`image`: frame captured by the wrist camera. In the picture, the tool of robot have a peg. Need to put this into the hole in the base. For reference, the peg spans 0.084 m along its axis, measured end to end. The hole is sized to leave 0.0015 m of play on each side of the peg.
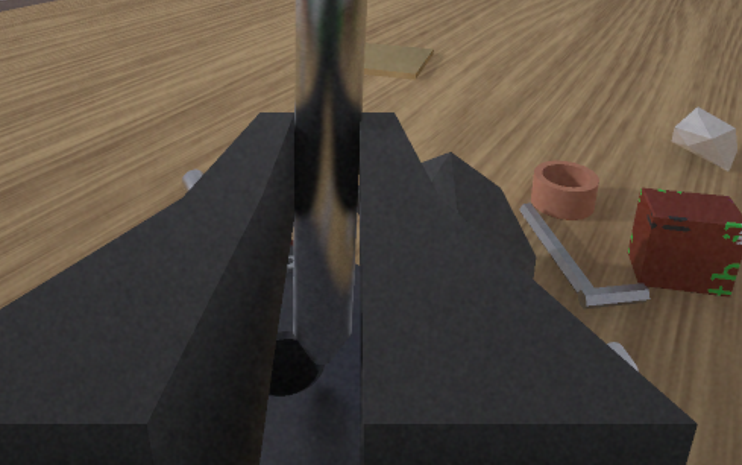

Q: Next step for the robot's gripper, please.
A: Tilt the peg's top 3° left and 3° to the near side, pivoting on its tip. Shift the peg 6.8 mm left and 4.4 mm to the far side. Then slide it straight in.

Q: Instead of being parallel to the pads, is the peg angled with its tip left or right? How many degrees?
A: 2° left

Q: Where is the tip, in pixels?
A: (321, 356)

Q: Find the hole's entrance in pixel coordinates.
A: (284, 361)

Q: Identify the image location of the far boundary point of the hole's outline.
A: (283, 335)

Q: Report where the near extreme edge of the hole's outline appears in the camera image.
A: (285, 391)

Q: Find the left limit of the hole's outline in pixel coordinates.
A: (248, 365)

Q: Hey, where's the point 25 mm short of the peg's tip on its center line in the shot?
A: (325, 234)

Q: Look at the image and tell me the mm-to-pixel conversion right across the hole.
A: 5.4

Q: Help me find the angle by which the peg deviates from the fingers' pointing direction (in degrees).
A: 92

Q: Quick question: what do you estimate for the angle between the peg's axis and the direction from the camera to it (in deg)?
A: 47

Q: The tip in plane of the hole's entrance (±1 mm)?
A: no

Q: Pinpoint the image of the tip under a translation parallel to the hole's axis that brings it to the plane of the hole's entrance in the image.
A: (322, 376)
